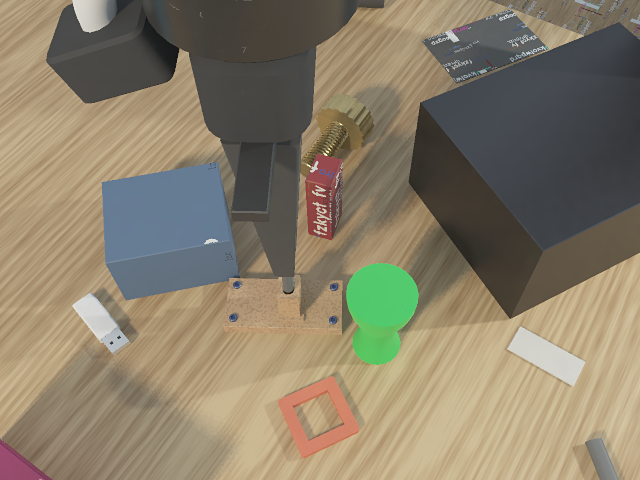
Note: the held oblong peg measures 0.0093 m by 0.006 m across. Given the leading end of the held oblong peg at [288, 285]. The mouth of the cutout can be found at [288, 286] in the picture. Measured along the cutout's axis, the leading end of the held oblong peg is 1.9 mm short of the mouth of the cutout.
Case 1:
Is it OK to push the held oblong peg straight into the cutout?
Yes. It's lined up and straight, so guide it straight in.

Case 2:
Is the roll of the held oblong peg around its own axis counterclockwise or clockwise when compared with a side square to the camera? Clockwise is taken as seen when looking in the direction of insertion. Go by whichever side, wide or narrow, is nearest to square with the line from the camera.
Clockwise
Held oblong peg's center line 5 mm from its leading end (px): [288, 281]
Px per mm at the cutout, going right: 1.7
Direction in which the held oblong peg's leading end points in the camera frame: [0.01, 0.54, 0.84]
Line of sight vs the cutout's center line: 29°
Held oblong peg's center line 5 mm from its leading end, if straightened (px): [288, 281]
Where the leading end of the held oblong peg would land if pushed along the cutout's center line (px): [288, 286]
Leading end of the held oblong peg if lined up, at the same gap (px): [288, 285]
